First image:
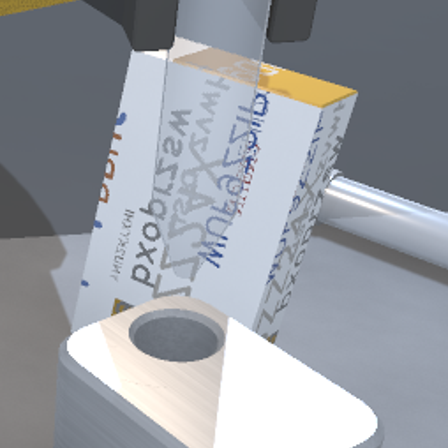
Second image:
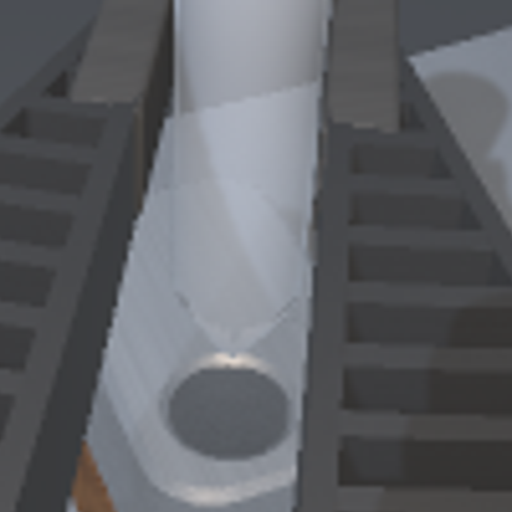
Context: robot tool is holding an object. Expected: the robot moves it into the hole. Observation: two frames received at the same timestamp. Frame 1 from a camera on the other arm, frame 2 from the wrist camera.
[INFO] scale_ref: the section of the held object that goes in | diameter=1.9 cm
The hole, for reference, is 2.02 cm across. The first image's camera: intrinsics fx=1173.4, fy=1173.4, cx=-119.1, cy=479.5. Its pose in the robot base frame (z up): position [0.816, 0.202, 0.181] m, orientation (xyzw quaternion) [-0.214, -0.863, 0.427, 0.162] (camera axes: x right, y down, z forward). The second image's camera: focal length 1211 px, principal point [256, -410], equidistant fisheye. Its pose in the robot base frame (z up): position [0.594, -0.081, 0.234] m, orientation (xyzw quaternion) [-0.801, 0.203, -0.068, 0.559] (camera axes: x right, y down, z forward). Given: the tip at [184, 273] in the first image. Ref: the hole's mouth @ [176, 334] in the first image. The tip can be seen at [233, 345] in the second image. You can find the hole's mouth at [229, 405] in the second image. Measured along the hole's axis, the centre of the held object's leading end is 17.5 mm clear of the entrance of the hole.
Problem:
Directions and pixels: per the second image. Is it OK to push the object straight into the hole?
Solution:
Yes. It's lined up and straight, so push it straight in.
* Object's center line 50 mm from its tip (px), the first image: [212, 63]
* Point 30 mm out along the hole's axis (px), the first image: [191, 224]
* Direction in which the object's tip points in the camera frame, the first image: [0.05, 0.75, 0.66]
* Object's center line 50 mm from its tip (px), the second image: [245, 123]
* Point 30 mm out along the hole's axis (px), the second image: [235, 299]
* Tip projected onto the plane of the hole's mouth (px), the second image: [230, 404]
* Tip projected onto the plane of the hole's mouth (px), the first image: [176, 335]
